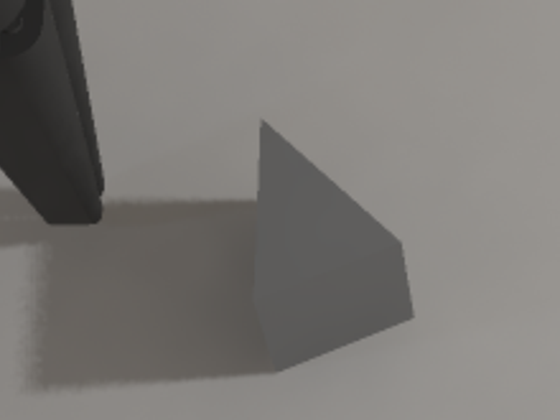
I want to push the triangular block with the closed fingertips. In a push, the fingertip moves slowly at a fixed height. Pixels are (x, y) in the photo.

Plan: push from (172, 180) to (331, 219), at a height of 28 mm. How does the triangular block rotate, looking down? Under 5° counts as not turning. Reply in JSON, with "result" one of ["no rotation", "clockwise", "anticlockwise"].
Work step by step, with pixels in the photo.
In the photo, it goes mostly right.
The center of mass is at (314, 258). Projected to the push's height, it's at (312, 247).
The push's line passes above the center of mass.
Pushing right, above the center of mass, turns it clockwise.
Answer: {"result": "clockwise"}
